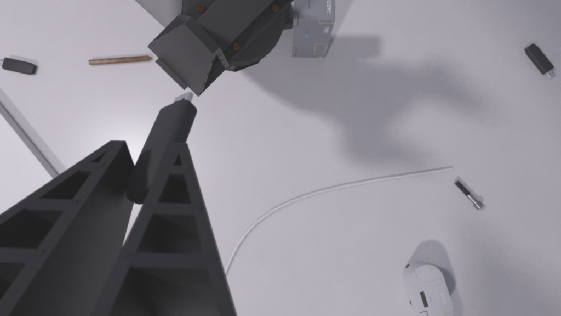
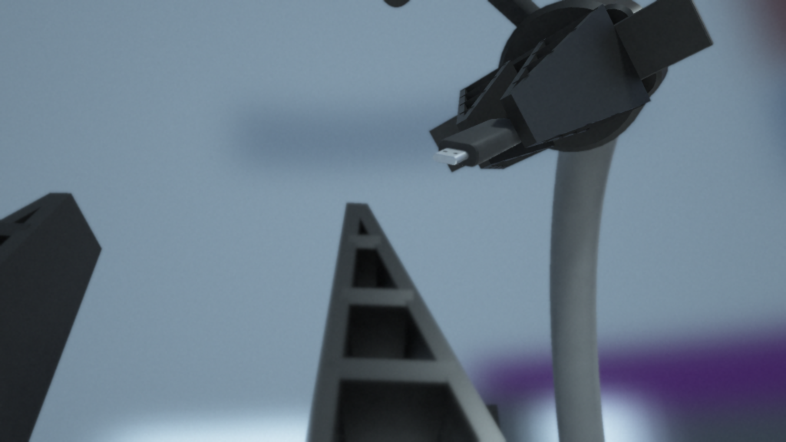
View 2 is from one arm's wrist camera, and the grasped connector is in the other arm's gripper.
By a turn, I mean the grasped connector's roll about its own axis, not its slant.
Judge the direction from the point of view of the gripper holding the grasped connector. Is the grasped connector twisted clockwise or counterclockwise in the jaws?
counterclockwise
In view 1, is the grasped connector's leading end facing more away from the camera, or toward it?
away
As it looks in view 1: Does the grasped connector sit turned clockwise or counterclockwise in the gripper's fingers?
counterclockwise
